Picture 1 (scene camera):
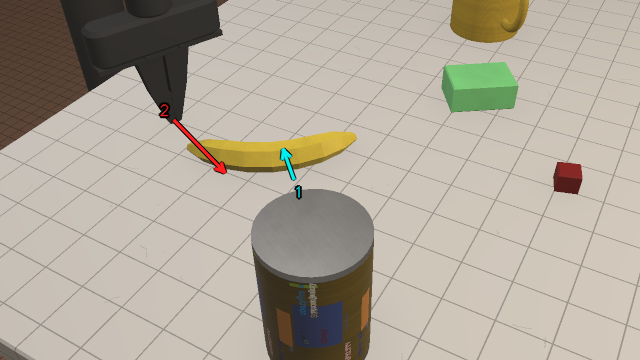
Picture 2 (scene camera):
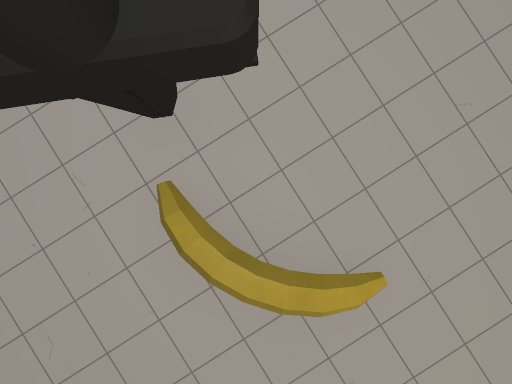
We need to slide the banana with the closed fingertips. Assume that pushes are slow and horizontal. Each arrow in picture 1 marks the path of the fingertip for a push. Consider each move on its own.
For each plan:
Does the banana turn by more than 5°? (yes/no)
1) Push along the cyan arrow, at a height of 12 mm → yes
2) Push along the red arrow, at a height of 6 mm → yes
